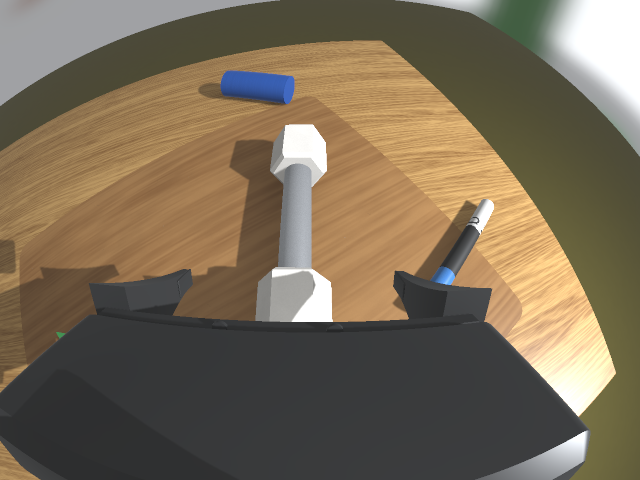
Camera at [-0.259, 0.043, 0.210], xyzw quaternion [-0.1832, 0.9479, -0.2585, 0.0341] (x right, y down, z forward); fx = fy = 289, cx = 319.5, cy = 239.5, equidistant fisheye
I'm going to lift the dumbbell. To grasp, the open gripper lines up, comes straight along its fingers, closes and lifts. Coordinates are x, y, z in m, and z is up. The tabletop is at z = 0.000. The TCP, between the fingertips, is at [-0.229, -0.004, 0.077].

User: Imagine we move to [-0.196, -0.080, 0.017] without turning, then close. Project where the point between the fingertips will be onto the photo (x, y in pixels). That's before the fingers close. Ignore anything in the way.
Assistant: [296, 213]

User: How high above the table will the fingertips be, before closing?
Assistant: 0.017 m

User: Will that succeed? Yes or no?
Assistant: Yes

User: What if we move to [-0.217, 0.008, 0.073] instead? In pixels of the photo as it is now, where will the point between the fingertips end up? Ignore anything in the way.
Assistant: [259, 294]

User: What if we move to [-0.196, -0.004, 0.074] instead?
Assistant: [235, 258]

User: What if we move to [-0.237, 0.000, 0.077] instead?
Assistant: [302, 292]

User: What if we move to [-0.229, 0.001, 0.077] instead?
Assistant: [286, 288]

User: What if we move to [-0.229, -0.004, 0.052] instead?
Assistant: [293, 295]

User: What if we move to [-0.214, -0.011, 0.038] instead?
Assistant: [277, 284]

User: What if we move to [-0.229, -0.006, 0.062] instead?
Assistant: [293, 287]

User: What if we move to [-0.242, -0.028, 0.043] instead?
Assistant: [327, 275]
